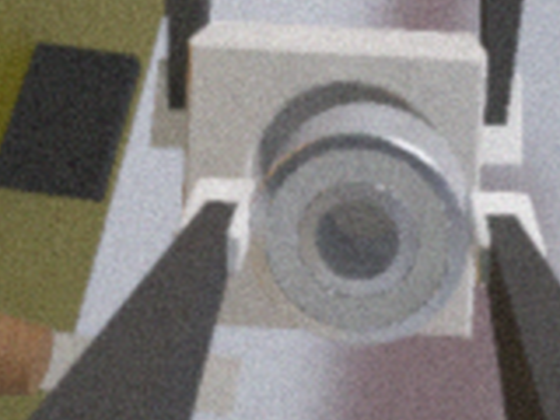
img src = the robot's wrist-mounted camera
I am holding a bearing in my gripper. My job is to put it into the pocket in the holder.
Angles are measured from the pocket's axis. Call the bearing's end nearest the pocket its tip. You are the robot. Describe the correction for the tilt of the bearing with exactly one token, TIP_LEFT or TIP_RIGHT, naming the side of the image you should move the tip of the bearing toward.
TIP_LEFT

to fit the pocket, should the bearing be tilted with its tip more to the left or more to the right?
left

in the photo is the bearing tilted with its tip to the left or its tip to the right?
right

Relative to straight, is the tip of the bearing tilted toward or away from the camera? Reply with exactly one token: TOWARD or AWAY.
TOWARD

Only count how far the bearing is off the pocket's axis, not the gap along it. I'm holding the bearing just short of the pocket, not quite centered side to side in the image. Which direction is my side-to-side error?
Rightward.
